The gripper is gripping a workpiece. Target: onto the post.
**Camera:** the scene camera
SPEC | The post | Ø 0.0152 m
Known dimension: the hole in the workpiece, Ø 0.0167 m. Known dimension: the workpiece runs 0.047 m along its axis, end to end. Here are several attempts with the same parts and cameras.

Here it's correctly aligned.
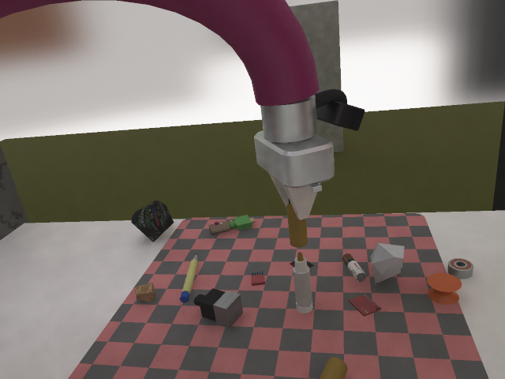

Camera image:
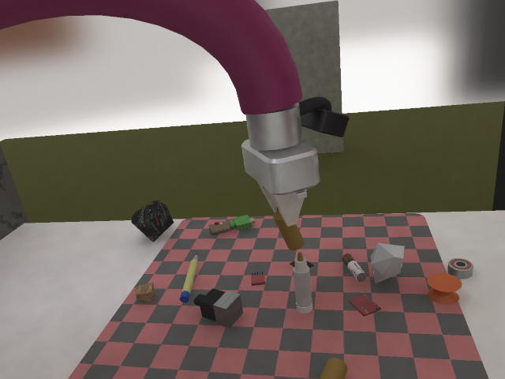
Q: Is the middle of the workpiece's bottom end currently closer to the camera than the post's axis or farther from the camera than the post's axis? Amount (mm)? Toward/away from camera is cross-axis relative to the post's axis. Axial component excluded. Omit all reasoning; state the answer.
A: farther, 6 mm

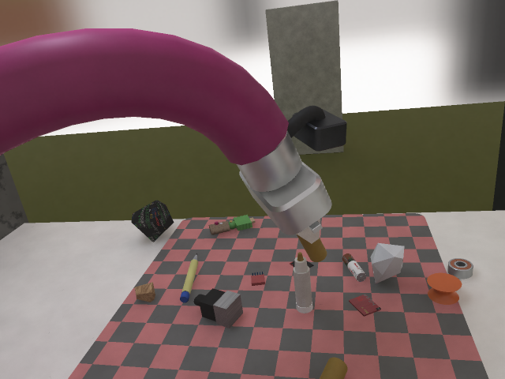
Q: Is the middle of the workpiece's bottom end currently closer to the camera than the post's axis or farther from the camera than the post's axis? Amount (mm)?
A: closer, 12 mm

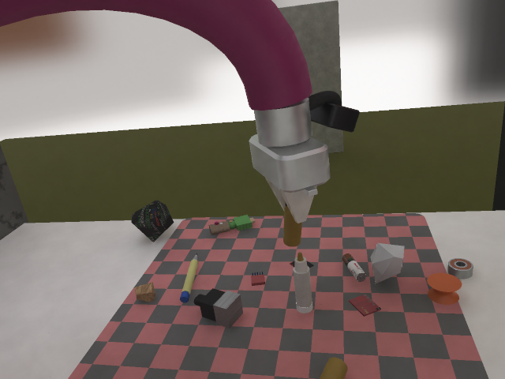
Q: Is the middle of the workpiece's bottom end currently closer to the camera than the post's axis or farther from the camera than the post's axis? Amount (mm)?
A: farther, 6 mm

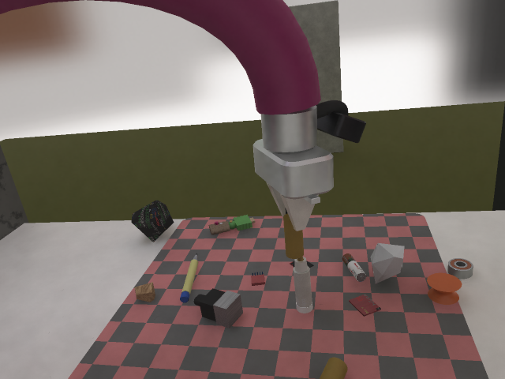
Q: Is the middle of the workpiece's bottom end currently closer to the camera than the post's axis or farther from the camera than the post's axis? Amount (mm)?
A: closer, 12 mm

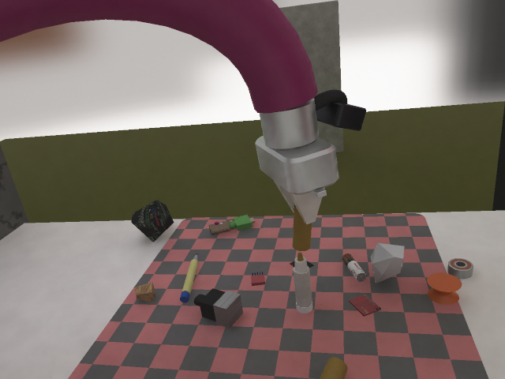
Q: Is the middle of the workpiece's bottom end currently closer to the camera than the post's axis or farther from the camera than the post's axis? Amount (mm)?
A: closer, 5 mm

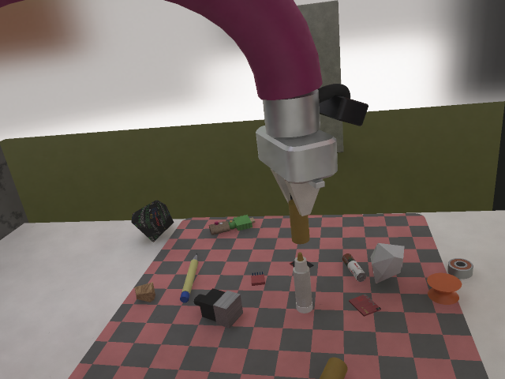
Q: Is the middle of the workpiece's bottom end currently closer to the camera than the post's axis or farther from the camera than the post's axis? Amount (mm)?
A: closer, 3 mm

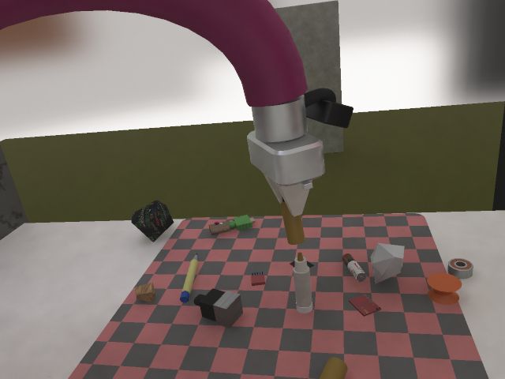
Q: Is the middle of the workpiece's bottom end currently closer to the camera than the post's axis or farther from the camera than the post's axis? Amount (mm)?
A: farther, 4 mm
